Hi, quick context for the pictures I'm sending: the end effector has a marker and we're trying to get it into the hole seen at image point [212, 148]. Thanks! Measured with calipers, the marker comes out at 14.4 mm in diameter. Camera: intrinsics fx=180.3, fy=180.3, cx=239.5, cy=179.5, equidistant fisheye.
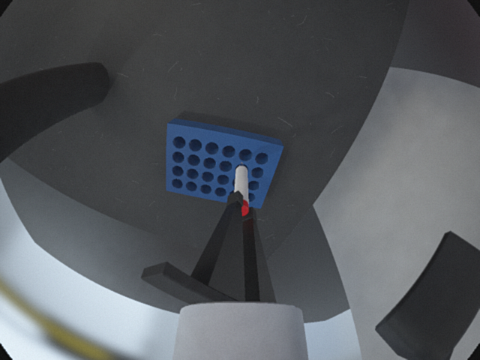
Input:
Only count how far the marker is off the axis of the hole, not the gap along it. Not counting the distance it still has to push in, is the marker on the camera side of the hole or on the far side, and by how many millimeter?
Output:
On the far side, 7.0 mm.
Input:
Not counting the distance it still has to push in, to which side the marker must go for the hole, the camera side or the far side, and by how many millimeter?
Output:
To the camera side, 7.0 mm.
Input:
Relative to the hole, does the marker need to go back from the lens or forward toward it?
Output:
Forward toward the lens, 7.0 mm.
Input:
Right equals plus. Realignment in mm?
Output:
-43.7 mm
